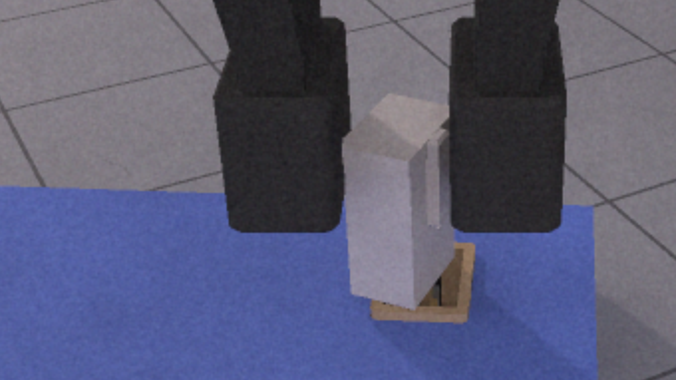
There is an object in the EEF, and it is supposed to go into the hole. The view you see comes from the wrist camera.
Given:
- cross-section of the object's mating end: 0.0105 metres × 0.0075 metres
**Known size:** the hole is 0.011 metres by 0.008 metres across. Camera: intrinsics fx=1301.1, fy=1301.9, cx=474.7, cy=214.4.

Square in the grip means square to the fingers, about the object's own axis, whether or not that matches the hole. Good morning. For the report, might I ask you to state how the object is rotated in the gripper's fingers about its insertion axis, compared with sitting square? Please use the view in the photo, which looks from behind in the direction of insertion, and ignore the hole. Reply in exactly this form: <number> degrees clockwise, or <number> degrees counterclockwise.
23 degrees clockwise
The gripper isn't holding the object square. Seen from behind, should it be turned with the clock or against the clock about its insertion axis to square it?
It should be turned against the clock.
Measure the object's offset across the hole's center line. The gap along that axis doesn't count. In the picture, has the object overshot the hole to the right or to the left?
It has overshot to the left.
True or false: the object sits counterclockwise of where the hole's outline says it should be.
False.
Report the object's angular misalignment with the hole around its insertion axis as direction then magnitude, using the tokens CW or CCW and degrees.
CW 19
